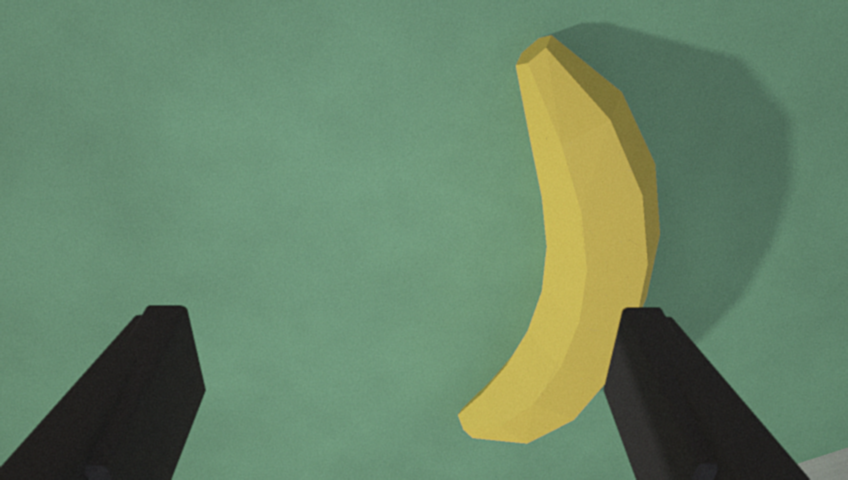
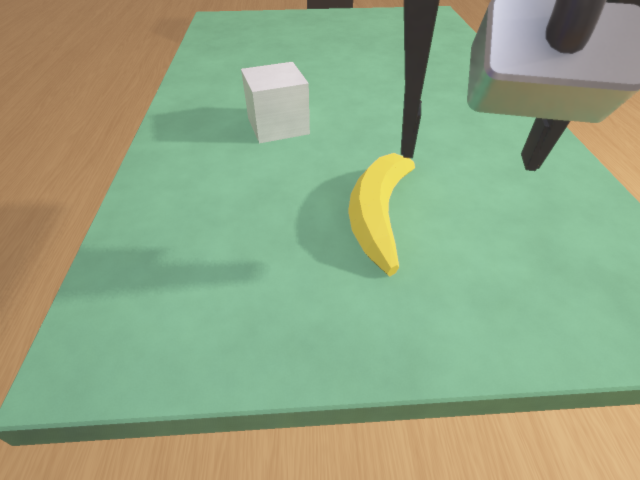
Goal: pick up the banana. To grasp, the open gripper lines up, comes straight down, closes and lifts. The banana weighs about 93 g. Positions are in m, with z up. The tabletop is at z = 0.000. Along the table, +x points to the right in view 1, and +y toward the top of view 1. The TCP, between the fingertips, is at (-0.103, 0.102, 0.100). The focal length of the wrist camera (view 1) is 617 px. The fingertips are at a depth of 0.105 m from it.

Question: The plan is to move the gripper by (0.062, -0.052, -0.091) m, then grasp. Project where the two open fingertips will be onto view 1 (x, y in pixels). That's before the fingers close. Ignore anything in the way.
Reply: (488, 283) and (692, 284)

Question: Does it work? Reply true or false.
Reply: true

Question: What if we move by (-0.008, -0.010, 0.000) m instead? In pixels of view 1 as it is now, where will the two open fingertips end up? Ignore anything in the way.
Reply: (160, 392) and (555, 392)
